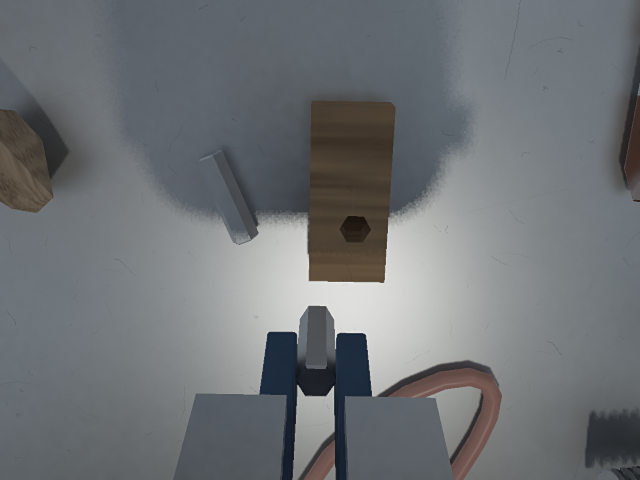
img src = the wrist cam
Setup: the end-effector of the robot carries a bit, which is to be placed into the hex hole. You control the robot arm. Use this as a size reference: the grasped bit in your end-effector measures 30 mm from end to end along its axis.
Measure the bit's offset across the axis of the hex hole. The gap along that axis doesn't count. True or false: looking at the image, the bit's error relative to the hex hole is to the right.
False
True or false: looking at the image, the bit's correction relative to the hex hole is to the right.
True
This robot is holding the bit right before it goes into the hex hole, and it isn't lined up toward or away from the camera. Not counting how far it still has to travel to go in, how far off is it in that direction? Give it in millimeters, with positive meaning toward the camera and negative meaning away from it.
-14.5 mm
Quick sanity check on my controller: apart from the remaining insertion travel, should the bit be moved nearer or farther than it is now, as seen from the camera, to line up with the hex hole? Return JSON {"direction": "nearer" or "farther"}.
{"direction": "nearer"}
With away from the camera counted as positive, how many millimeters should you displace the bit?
-14.5 mm
